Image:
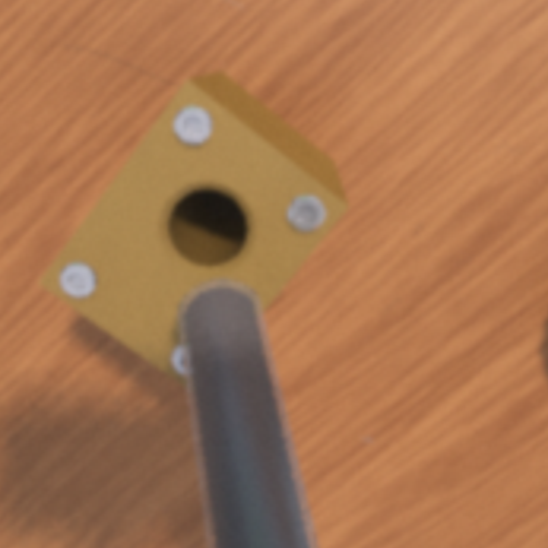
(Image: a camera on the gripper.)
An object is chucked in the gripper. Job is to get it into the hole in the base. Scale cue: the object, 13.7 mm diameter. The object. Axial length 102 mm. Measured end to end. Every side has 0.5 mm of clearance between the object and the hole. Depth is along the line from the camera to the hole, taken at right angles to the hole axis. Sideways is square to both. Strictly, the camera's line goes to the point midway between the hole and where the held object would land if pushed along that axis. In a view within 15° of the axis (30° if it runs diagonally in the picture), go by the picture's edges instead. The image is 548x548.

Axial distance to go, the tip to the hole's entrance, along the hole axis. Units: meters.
Can't tell exactly when looking along the axis: probably 0.0050 to 0.0210 m. A look from the side would help.
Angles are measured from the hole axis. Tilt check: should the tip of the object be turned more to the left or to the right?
right
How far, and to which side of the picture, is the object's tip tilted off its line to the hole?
21° to the left
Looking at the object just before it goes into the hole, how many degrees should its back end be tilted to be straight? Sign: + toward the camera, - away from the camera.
+21°
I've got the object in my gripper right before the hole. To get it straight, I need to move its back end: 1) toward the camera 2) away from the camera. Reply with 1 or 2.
1
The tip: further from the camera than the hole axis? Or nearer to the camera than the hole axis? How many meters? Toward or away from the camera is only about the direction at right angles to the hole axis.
0.0078 m further
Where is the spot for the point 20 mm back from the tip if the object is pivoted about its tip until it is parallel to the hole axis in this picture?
[204, 349]
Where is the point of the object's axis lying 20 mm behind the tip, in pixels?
[235, 400]
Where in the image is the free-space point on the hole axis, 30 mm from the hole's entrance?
[184, 274]
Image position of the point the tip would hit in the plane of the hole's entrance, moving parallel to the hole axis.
[226, 282]
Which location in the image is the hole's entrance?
[207, 230]
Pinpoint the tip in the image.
[218, 306]
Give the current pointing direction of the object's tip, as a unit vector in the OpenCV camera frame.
[-0.21, -0.67, 0.72]
